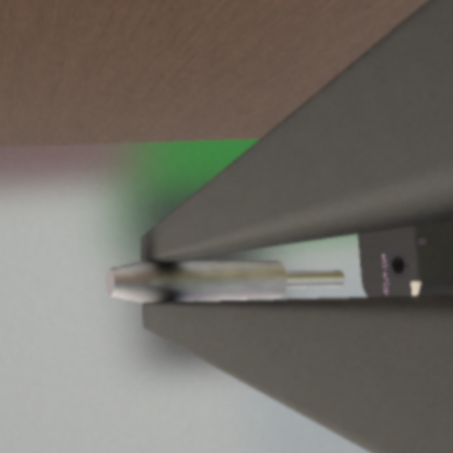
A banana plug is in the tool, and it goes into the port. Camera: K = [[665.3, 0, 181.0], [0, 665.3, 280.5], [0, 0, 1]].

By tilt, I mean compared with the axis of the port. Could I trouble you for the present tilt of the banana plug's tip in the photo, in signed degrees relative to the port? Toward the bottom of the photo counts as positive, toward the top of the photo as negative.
+3°
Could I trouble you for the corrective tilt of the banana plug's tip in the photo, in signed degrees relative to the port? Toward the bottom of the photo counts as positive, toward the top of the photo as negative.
-3°
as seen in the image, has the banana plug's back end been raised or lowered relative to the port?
it's been raised.
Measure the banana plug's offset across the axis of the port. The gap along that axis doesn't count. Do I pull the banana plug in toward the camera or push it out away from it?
Push it out away from the camera, 3 mm.
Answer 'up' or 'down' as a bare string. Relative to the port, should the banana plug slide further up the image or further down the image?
up
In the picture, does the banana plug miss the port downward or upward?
It misses downward in the picture.
